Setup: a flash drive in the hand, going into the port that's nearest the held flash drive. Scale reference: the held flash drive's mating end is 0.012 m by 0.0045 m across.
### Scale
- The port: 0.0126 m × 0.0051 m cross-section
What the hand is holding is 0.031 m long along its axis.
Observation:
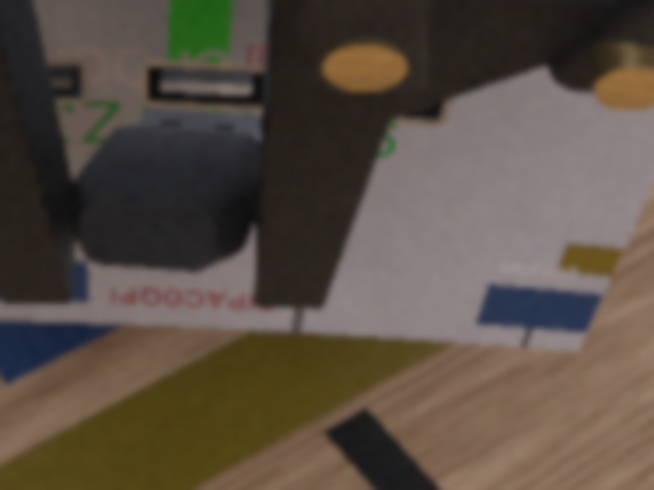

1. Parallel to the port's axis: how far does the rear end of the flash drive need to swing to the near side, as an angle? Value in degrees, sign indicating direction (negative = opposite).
-25

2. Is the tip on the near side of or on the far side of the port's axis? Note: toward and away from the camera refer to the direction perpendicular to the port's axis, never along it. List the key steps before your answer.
Tip at (205, 131), port at (206, 86)
Gap along the axis ≈ 8.5 mm
Pushed straight in, it lands at (208, 79)
Its miss has a component of 6.9 px to the near side
Scale that way ≈ 7.16 px/mm
Offset = 6.9 / 7.16 = 1.0 mm
So: Near side

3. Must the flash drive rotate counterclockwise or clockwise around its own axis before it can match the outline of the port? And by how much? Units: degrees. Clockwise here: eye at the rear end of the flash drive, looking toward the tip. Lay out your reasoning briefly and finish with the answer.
Across its tip, its midline runs from (147, 127) to (264, 136)
Matched to the port, that would run from (147, 124) to (264, 138)
So it's rolled about 3° counterclockwise
So: 3° clockwise
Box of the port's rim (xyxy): [146, 65, 267, 107]
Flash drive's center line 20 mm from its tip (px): (170, 193)
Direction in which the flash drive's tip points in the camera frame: [0.09, -0.58, 0.81]
